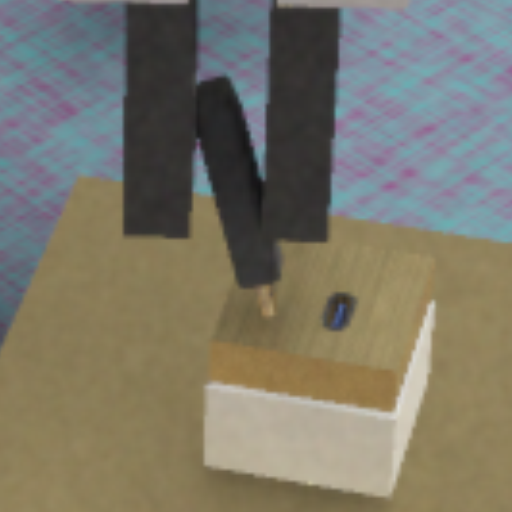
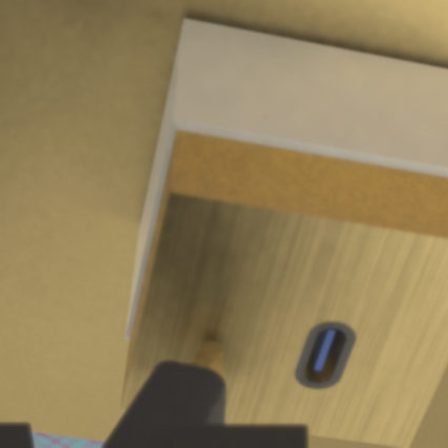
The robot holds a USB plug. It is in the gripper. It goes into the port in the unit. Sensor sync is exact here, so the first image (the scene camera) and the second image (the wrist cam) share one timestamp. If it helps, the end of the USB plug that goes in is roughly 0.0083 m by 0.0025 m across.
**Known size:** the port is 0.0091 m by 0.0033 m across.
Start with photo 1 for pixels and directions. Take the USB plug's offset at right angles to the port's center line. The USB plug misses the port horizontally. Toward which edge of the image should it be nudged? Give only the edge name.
right

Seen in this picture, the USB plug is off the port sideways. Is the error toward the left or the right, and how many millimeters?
Toward the left, 12.3 mm

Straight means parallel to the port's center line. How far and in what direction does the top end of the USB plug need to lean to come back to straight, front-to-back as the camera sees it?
15° toward the camera

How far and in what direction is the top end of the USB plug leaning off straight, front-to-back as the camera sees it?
15° away from the camera

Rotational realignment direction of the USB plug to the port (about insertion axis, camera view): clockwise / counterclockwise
clockwise

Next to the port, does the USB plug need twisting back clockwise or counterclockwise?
clockwise

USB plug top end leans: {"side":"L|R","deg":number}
{"side":"L","deg":16}

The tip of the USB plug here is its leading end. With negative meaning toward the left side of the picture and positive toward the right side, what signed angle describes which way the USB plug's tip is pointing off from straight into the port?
+16°
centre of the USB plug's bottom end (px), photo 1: (270, 308)
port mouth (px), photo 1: (338, 311)
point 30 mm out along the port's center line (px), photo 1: (346, 179)
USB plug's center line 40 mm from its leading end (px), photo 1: (216, 108)
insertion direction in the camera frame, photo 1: [0.05, 0.70, 0.71]
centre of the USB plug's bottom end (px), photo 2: (212, 371)
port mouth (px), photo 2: (324, 356)
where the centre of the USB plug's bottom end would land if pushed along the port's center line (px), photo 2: (212, 363)
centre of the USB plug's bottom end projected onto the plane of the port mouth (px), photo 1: (270, 313)
